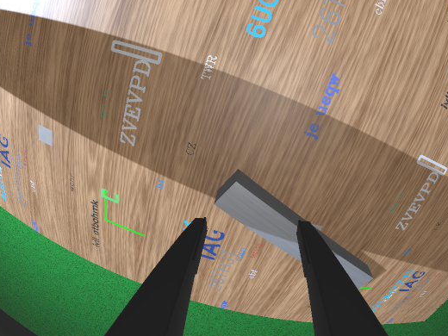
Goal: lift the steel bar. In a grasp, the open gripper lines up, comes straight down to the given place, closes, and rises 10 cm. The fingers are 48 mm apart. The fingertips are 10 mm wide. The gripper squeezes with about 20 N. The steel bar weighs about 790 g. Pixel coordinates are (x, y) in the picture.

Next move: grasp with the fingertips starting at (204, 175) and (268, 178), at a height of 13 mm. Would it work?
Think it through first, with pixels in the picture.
Way in: clear.
The fingers overlap it by 7 mm from their tips.
They meet a corner or a slope.
That's too steep for friction to hold.
Answer: No.
